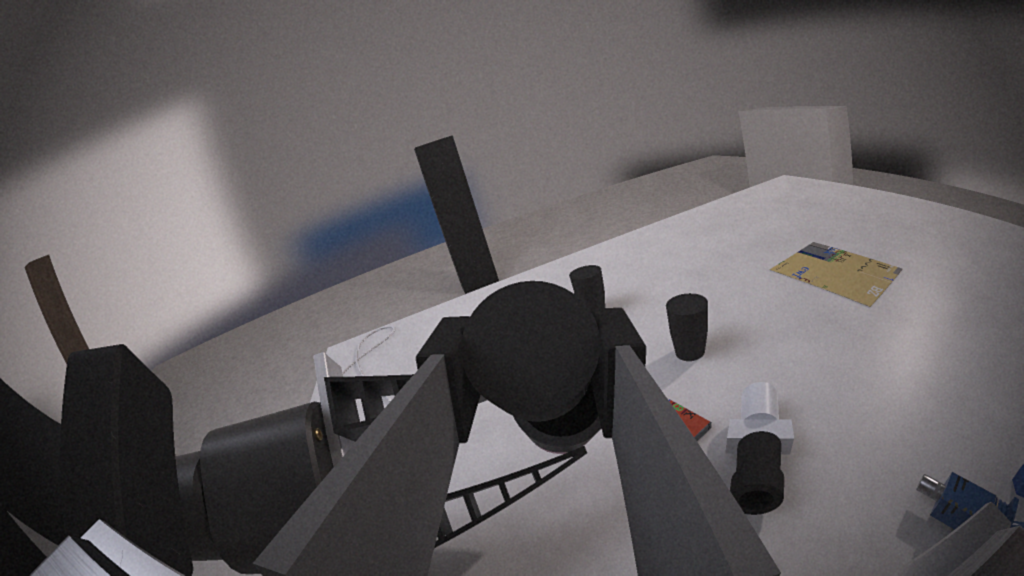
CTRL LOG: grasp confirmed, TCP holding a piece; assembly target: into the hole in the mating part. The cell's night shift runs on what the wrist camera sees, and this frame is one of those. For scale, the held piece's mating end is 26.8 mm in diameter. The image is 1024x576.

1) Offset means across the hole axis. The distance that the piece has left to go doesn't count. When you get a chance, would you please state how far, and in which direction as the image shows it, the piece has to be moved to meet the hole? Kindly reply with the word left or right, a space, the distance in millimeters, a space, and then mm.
right 5.6 mm
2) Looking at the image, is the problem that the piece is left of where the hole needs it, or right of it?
It's left of it.
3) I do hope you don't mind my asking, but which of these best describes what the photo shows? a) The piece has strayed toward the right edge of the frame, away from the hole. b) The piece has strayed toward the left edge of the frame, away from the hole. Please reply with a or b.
b
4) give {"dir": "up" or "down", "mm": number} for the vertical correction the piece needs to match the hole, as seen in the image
{"dir": "down", "mm": 1.1}
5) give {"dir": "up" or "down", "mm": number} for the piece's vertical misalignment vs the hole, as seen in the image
{"dir": "up", "mm": 1.1}
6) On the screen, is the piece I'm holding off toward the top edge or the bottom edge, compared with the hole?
top
